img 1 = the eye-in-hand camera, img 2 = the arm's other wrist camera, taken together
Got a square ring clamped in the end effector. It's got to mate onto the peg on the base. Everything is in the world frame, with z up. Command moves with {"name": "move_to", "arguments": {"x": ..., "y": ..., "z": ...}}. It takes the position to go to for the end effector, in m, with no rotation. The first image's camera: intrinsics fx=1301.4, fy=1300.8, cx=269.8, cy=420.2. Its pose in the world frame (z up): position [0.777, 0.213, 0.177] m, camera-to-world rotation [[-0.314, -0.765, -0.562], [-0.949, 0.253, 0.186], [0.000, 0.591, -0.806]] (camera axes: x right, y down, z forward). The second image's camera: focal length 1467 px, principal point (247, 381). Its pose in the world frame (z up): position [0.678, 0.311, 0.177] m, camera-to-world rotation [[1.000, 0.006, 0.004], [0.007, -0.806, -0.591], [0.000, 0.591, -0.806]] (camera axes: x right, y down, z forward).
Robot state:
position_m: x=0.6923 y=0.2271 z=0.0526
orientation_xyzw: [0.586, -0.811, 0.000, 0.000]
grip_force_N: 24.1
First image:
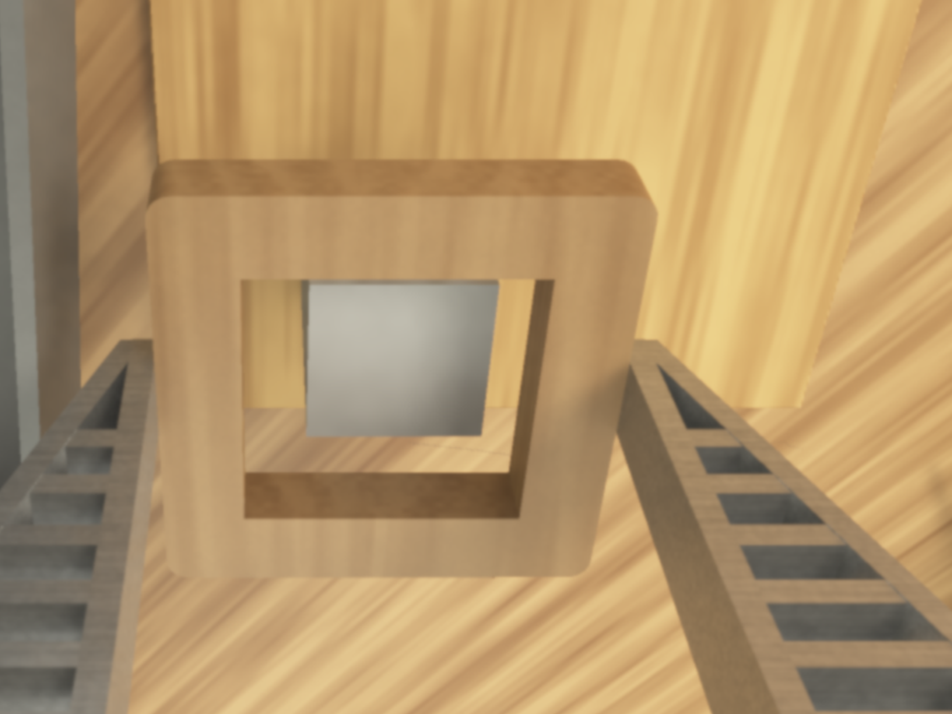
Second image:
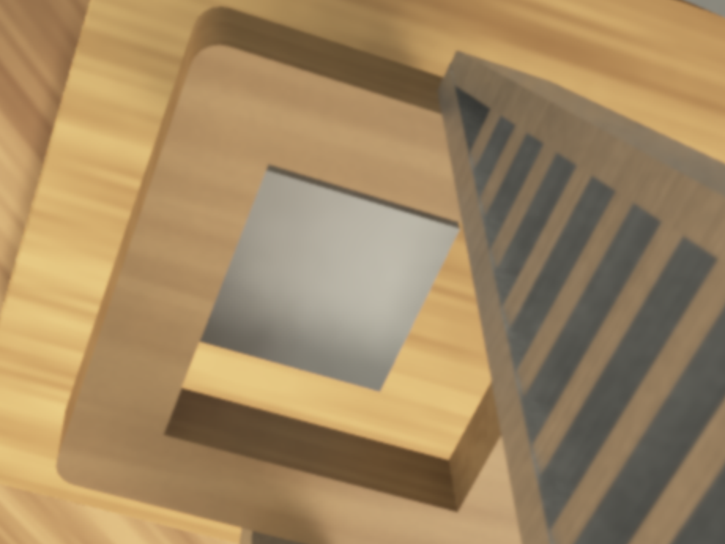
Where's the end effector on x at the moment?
0.6923
